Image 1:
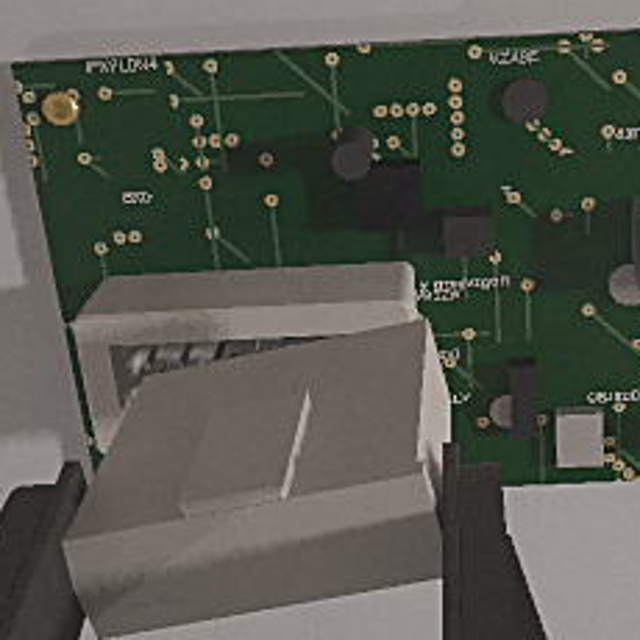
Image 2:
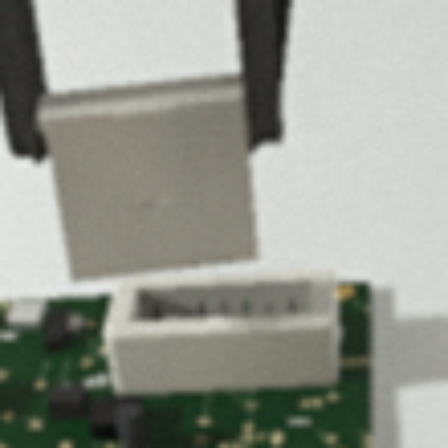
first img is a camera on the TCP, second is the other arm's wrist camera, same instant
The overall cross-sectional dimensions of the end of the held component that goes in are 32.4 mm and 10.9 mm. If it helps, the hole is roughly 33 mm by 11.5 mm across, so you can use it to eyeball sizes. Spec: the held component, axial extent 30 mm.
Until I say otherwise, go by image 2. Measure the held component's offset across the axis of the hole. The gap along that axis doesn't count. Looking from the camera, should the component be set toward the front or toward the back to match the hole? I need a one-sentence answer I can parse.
It should be set toward the back.
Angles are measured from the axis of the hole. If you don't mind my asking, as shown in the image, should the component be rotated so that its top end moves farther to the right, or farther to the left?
Its top end should move 2° farther to the left.
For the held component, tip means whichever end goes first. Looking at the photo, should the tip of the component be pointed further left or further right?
It should be pointed further right.
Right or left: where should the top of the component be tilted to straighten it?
left
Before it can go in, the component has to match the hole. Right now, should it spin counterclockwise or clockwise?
clockwise
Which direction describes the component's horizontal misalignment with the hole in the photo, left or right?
Left
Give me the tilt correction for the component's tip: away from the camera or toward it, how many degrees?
Away from the camera, 3°
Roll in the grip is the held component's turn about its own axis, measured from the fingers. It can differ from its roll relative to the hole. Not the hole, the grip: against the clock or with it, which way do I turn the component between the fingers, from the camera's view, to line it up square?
with
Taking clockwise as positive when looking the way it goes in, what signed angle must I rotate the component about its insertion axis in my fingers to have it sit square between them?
10°
